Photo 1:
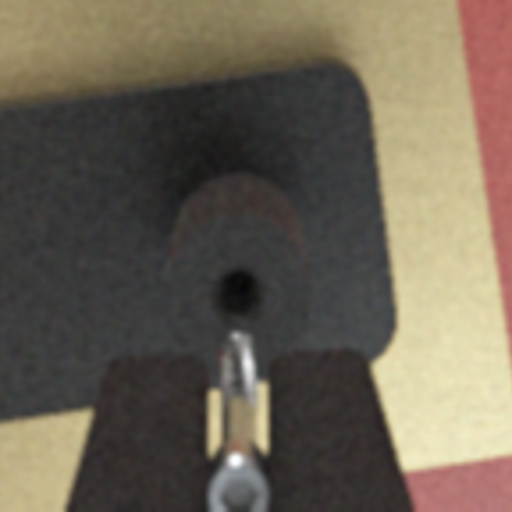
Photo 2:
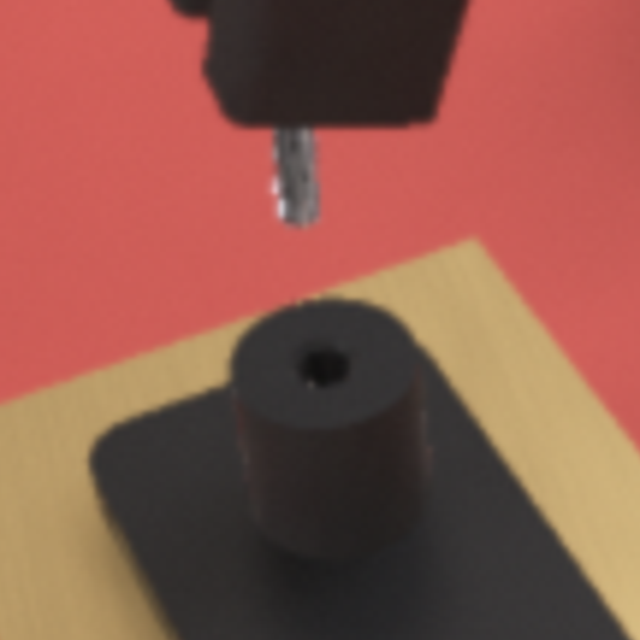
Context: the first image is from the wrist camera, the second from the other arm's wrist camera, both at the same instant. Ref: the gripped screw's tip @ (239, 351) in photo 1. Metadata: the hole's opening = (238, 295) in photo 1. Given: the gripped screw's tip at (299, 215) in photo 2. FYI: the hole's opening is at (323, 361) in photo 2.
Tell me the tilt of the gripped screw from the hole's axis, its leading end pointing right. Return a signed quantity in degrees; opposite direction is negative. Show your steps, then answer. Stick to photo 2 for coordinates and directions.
Leading end at (299, 215)
10 mm back along its center line: (290, 97)
If it were straight, that would be at (284, 98)
The difference has a component of 6.6 px right
At about 15.03 px/mm, that's 6.6 / 15.03 = 0.4 mm
Its rear end leans asin(0.4 / 10) = 2° that way, so its leading end points left
So: -2
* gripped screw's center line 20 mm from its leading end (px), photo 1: (238, 481)
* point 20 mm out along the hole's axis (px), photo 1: (239, 386)
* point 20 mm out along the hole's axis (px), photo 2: (295, 146)
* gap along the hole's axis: 14.0 mm
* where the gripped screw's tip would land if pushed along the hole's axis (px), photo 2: (319, 362)
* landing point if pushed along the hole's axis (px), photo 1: (238, 291)
